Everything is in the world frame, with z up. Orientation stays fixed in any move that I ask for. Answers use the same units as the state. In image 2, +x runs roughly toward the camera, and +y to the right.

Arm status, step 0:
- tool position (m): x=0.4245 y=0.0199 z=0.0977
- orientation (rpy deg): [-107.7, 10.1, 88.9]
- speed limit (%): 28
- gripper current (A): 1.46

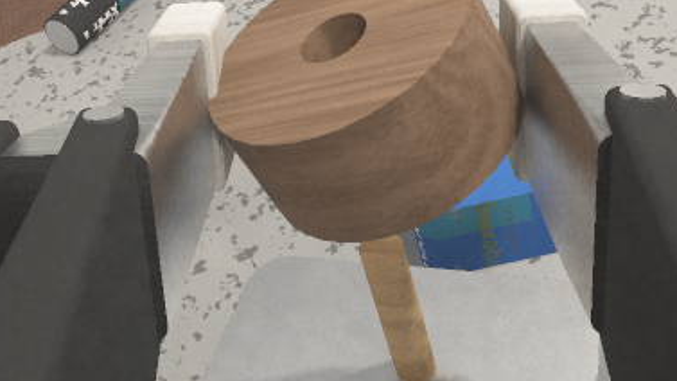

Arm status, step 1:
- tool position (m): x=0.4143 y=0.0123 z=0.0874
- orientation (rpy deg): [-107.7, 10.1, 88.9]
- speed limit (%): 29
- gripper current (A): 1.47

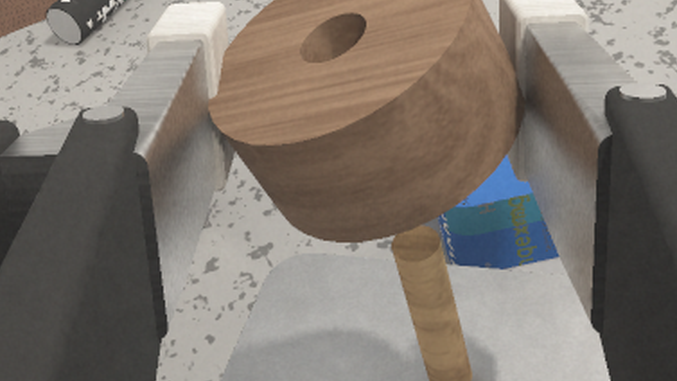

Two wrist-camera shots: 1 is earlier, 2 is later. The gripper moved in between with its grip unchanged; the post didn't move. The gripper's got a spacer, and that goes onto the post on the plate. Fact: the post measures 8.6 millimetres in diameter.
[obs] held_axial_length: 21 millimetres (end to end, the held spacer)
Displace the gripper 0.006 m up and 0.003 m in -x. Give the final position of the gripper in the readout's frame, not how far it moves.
x=0.4113 y=0.0123 z=0.0934
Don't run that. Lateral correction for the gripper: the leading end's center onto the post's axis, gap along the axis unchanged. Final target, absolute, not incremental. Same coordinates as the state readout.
x=0.4127 y=0.0113 z=0.0874
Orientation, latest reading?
[-107.7, 10.1, 88.9]
